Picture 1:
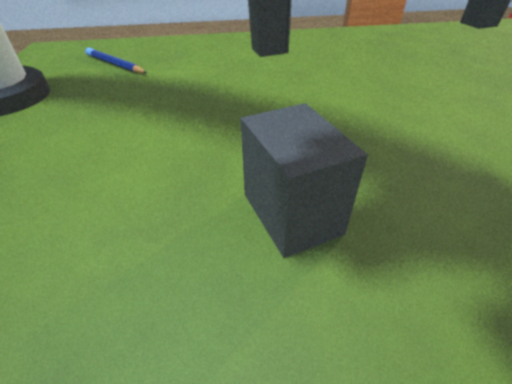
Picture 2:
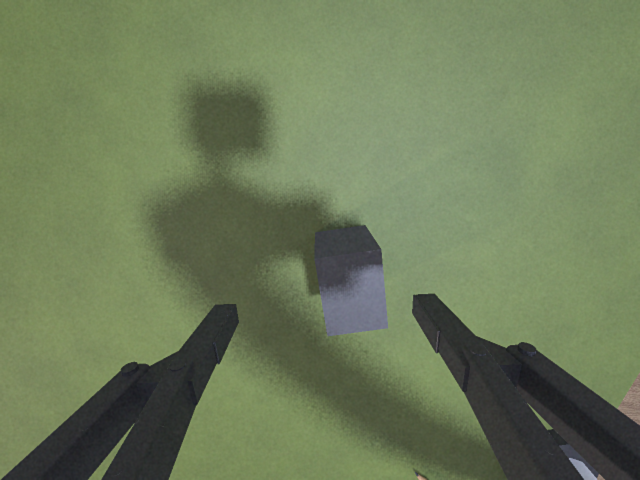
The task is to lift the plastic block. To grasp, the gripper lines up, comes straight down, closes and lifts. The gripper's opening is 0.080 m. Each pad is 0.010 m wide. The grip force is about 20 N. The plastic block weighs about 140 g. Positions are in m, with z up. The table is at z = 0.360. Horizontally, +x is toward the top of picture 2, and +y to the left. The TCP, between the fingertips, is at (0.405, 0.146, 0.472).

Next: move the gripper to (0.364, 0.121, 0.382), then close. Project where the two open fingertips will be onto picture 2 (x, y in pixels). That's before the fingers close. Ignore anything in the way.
(303, 295) and (400, 290)

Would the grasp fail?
No

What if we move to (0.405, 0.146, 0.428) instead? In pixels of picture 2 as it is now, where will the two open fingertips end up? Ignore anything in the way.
(257, 272) and (388, 265)

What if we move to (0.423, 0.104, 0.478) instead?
(330, 283) and (520, 273)
